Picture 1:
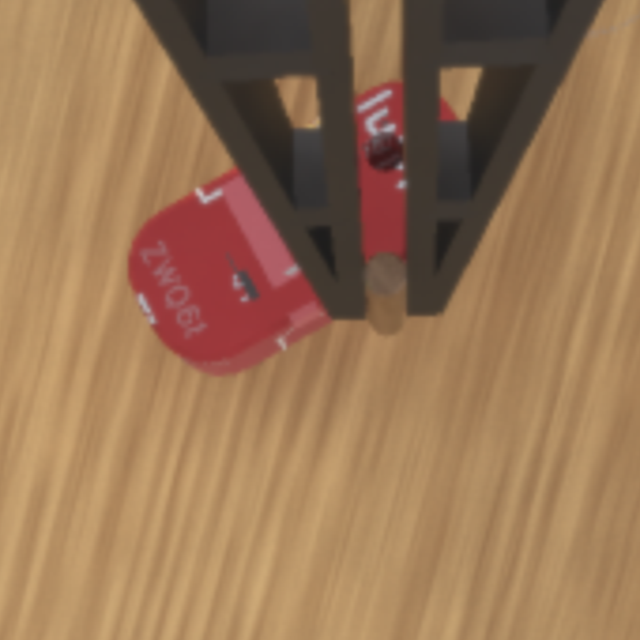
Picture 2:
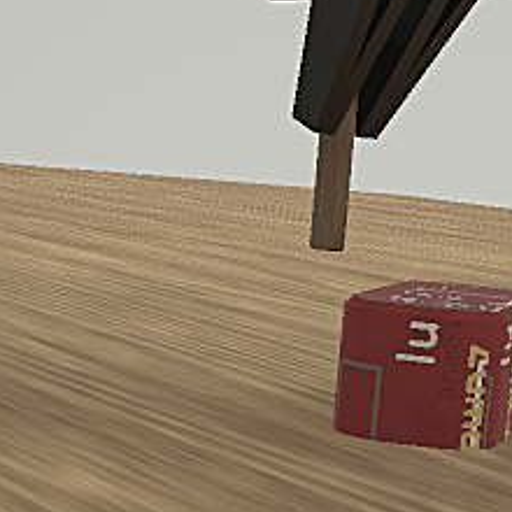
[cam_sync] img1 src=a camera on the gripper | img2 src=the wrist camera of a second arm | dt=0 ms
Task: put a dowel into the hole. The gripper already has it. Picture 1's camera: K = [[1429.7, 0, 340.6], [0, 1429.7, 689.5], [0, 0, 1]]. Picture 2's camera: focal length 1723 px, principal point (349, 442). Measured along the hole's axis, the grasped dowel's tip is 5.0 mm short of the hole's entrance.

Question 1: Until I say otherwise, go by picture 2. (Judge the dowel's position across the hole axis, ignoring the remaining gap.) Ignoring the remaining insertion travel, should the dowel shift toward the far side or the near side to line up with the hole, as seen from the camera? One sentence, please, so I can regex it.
It should shift toward the near side.
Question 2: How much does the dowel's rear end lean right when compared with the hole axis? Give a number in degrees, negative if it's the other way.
0
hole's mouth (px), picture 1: (384, 151)
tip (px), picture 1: (387, 317)
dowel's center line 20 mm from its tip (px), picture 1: (386, 294)
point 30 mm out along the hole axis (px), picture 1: (383, 88)
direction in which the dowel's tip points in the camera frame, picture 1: [0.04, -0.11, 0.99]
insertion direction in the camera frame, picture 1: [0.04, -0.11, 0.99]
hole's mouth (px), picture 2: (450, 303)
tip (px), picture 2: (326, 249)
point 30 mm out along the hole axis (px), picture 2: (472, 88)
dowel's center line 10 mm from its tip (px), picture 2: (332, 182)
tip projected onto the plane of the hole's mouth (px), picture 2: (323, 282)
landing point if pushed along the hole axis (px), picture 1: (387, 322)
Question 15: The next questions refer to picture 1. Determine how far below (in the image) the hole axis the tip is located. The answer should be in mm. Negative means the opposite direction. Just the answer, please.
24.3
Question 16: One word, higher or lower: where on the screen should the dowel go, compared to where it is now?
higher
